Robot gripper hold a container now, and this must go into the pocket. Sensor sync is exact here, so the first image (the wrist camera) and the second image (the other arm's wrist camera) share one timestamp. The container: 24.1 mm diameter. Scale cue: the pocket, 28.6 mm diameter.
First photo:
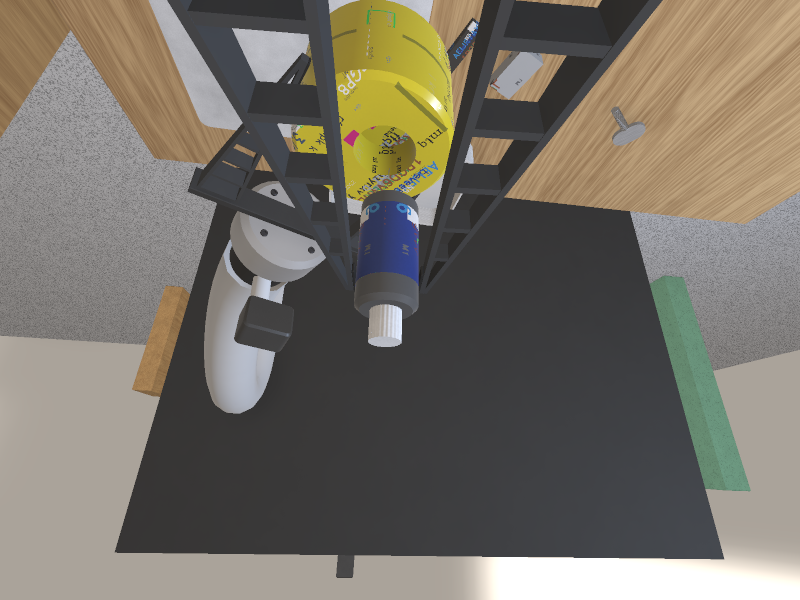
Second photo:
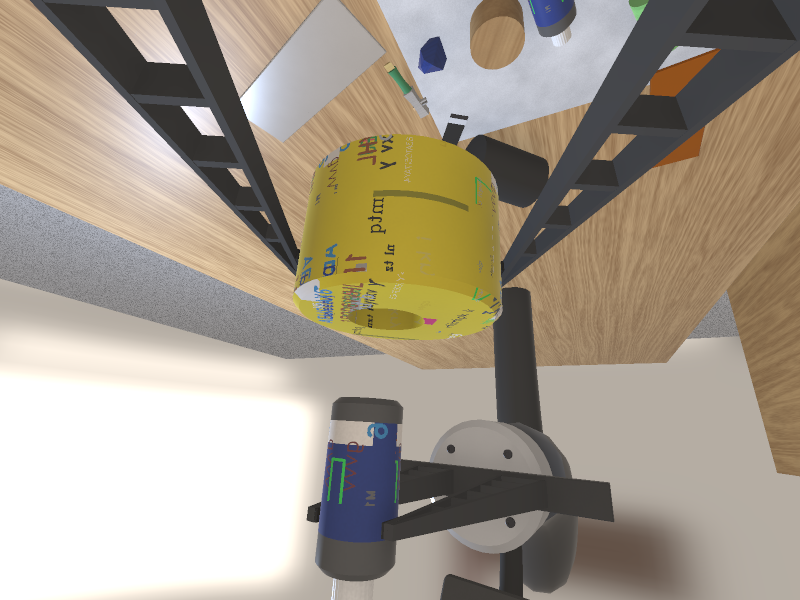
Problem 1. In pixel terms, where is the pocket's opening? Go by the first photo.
(384, 152)

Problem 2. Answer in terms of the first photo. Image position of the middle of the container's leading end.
(390, 206)

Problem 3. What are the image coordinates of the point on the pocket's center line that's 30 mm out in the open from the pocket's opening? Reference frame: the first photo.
(382, 204)

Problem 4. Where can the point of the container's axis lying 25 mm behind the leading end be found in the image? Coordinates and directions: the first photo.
(388, 256)

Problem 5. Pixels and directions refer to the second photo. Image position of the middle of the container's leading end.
(368, 399)

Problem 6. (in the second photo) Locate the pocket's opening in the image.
(386, 320)

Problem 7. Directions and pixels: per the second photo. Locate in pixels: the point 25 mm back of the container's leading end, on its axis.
(362, 480)

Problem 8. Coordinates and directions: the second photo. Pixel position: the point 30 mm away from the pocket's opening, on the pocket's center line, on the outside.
(380, 404)

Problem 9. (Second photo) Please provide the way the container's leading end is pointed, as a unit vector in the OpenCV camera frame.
[0.06, -0.94, 0.33]

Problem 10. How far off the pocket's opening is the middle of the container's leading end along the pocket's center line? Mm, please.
29 mm

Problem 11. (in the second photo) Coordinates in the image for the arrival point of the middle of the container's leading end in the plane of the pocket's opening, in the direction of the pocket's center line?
(375, 319)

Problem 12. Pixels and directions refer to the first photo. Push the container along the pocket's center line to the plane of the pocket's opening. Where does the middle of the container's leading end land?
(392, 156)

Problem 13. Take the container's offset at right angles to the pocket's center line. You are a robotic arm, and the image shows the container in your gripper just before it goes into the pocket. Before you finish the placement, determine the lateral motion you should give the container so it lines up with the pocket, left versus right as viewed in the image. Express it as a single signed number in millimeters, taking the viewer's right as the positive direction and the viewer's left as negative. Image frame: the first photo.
-3 mm

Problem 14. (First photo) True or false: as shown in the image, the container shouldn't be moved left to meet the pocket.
False

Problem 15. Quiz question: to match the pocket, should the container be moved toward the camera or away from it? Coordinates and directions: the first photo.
Toward it

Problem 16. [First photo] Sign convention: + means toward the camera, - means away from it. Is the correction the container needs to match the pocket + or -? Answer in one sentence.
The correction is +.
